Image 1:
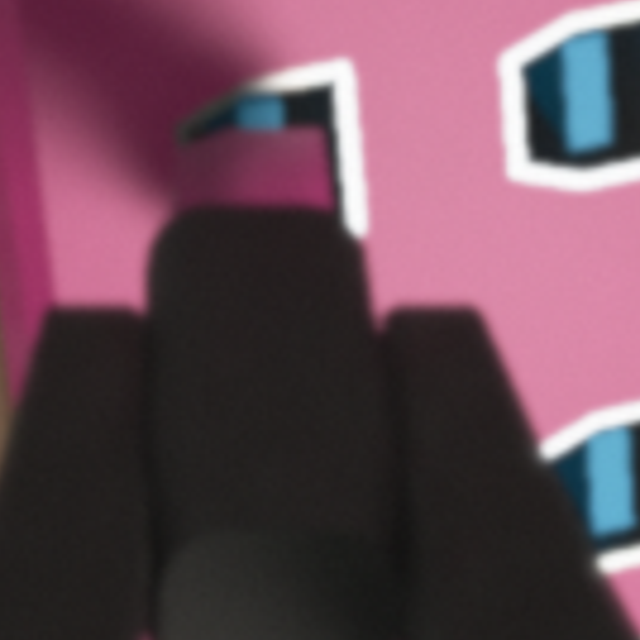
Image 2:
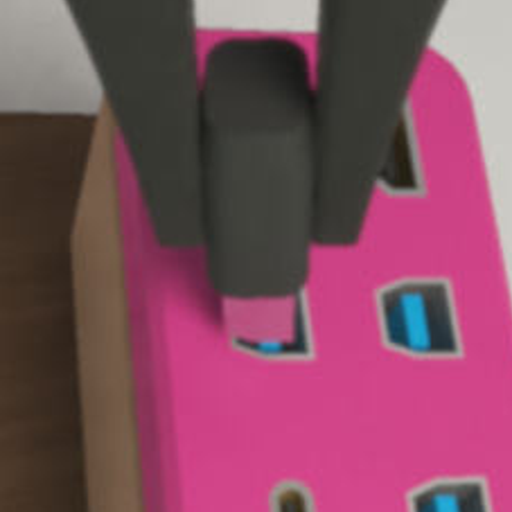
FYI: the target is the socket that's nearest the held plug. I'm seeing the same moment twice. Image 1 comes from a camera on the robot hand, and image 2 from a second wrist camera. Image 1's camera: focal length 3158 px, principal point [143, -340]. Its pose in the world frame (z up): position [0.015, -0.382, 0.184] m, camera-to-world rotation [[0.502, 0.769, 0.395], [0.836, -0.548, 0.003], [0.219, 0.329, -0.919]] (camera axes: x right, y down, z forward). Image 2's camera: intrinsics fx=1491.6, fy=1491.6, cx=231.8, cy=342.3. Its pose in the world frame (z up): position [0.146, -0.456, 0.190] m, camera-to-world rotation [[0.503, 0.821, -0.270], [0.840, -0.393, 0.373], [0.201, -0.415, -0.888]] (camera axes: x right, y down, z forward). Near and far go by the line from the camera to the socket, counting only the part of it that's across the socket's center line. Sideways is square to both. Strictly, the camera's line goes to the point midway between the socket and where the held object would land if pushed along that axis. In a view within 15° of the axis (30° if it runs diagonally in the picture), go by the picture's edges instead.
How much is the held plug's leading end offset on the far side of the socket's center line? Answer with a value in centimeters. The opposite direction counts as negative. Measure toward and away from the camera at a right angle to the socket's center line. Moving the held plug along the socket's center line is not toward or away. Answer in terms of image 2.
-0.10

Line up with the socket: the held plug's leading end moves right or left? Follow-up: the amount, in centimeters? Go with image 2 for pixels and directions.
Right, 0.14 cm

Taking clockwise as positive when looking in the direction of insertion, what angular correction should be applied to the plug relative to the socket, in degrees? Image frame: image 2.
-6°

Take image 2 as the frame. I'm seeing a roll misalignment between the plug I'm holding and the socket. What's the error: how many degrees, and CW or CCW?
6° CW

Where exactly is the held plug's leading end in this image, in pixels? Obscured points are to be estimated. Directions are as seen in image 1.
[247, 199]

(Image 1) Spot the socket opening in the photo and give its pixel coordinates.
[268, 166]

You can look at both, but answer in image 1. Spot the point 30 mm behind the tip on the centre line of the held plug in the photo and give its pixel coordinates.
[270, 523]

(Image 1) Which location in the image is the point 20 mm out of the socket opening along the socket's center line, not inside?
[382, 378]

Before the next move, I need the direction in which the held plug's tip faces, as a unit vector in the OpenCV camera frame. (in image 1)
[0.00, -0.28, 0.96]

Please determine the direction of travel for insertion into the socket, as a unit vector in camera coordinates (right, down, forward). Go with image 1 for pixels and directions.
[-0.22, -0.33, 0.92]

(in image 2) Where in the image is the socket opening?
[269, 318]

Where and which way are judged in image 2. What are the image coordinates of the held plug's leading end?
[258, 310]

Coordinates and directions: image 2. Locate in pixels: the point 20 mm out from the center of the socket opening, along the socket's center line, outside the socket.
[314, 231]

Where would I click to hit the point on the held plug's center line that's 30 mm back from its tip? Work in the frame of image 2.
[257, 146]

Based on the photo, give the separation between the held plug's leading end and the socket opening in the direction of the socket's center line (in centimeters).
0.24 cm

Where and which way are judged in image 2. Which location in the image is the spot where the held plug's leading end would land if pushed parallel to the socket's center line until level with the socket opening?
[253, 320]

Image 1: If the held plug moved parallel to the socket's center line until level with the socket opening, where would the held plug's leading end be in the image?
[235, 176]
